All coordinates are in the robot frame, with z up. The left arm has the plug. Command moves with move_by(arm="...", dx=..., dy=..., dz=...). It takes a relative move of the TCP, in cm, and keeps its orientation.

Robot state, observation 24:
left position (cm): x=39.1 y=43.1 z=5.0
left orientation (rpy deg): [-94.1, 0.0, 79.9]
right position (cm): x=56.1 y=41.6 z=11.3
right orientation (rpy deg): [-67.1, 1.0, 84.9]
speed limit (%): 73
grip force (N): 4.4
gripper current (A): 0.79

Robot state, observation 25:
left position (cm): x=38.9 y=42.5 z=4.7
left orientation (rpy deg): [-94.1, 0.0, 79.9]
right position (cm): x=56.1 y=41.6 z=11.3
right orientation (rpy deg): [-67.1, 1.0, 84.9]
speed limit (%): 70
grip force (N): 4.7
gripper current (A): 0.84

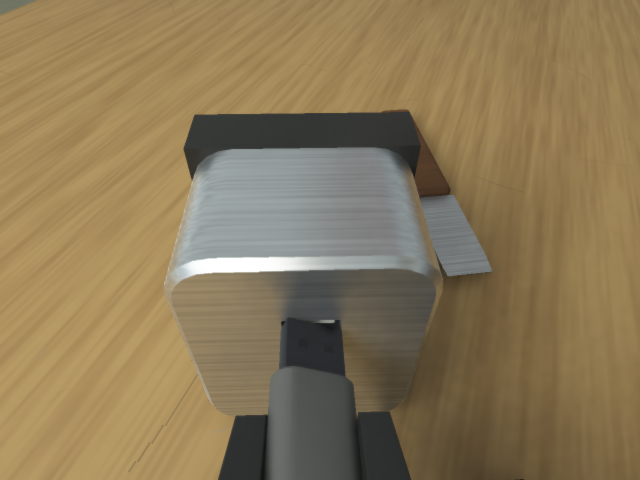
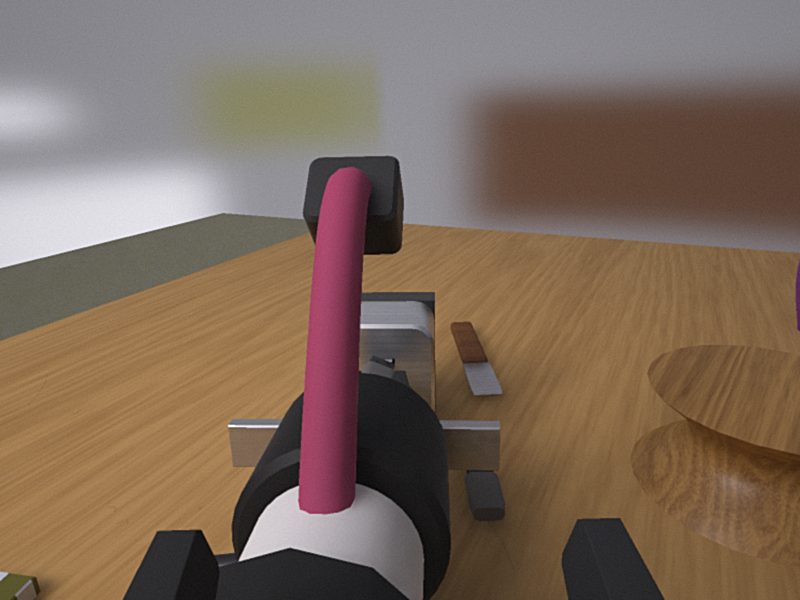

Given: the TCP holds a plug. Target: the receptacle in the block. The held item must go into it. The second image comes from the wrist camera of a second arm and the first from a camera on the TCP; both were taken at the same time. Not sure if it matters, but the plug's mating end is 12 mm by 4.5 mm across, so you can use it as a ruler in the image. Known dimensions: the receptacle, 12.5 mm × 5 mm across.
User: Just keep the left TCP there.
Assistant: move_by(arm="left", dx=0.0, dy=0.0, dz=0.0)
